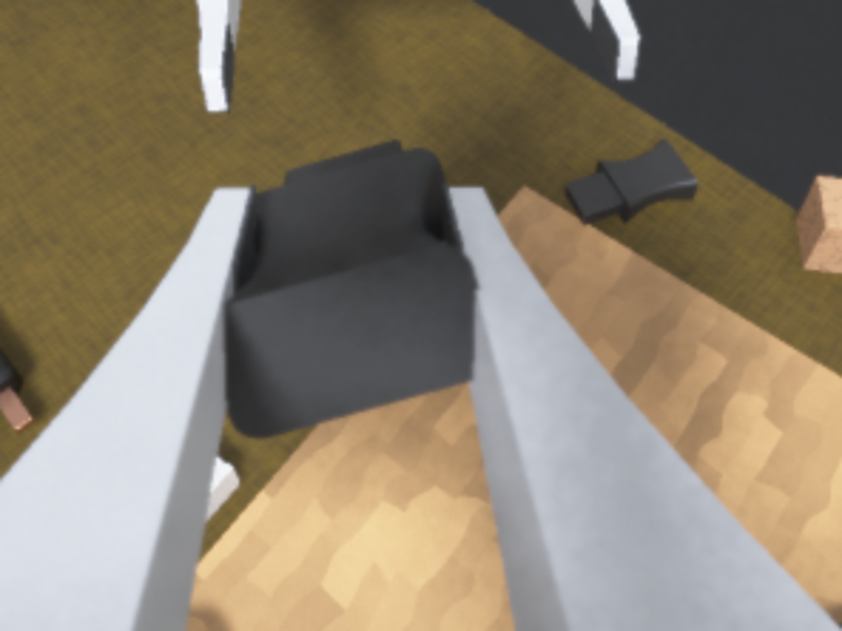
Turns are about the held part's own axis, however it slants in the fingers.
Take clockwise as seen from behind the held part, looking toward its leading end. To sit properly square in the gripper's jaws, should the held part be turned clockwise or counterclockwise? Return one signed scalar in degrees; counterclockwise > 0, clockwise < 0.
-16

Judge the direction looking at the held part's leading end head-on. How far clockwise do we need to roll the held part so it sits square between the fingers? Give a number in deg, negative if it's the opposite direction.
-16
